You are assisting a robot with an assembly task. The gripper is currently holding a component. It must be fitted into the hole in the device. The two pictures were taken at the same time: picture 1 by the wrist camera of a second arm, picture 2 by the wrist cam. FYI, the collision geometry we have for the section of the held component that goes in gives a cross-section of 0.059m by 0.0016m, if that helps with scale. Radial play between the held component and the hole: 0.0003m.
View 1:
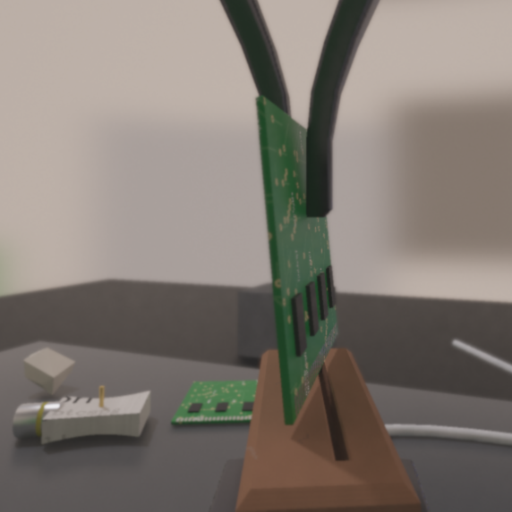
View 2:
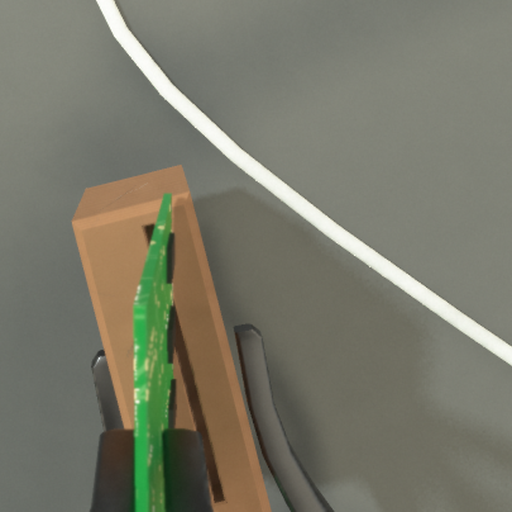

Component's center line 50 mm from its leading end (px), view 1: (298, 157)
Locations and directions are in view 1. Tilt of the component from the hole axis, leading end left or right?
Right
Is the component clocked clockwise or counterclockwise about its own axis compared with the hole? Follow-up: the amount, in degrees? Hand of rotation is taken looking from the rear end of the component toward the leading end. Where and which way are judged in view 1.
Clockwise, 14°
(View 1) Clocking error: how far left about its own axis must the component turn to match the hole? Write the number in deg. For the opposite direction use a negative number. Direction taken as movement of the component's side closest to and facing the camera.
-14
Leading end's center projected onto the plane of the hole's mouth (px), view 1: (318, 378)
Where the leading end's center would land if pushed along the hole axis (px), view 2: (169, 331)
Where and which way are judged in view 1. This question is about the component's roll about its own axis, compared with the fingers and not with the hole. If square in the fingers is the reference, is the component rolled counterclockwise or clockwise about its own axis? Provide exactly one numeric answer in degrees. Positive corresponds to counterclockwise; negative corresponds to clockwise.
0
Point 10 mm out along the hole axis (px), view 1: (326, 344)
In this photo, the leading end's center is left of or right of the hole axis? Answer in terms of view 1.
Left
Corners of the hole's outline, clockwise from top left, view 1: (314, 351), (322, 351), (349, 458), (335, 458)
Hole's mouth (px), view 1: (326, 390)
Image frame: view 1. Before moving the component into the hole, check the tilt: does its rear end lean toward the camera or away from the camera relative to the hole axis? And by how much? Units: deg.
0°
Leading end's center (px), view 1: (318, 368)
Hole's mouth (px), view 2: (184, 364)
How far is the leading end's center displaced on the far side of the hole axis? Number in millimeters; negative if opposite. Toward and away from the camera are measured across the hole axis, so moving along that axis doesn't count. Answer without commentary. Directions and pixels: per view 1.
7.2
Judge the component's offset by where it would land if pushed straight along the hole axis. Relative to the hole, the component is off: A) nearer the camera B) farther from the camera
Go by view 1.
B
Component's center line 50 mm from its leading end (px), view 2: (148, 503)
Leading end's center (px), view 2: (169, 336)
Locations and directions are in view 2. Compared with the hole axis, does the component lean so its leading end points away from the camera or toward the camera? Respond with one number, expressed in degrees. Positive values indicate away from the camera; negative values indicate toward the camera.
-1
